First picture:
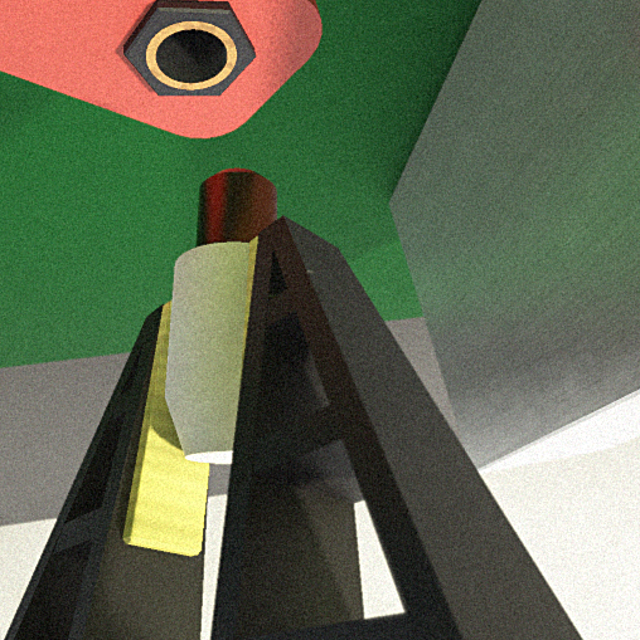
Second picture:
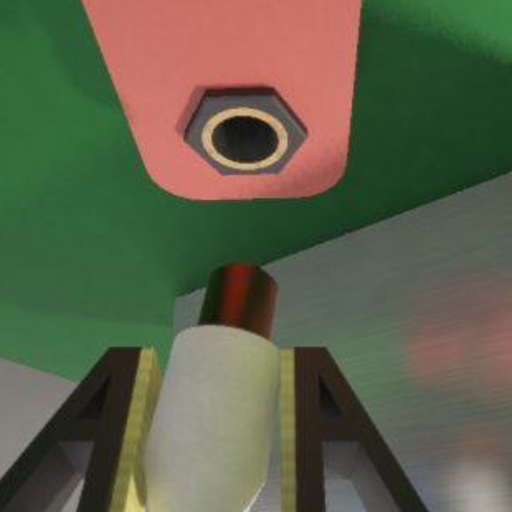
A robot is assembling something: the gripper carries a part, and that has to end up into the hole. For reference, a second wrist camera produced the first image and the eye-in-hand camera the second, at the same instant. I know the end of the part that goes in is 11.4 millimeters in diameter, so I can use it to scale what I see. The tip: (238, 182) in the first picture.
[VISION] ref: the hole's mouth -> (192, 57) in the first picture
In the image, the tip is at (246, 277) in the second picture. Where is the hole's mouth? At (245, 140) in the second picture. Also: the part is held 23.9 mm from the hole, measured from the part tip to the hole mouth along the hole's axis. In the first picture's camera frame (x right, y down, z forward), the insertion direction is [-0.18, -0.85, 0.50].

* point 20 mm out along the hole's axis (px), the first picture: (204, 153)
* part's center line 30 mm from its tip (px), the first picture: (233, 385)
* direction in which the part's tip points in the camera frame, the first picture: [-0.03, -0.88, 0.47]
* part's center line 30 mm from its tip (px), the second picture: (206, 459)
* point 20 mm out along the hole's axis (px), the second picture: (241, 238)
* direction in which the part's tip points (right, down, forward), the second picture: [0.14, -0.85, 0.51]
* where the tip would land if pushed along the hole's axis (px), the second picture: (250, 161)
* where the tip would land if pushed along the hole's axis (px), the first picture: (219, 68)
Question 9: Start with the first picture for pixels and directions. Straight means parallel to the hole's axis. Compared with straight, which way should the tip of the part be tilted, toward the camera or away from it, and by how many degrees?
Away from the camera, 3°
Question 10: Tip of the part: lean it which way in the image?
Left
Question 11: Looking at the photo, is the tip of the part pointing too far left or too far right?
It's pointing too far right.
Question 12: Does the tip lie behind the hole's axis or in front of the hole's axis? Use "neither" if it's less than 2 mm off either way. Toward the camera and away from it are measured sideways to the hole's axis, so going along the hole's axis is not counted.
behind
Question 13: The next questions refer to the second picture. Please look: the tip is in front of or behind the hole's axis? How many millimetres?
behind, 5.1 mm
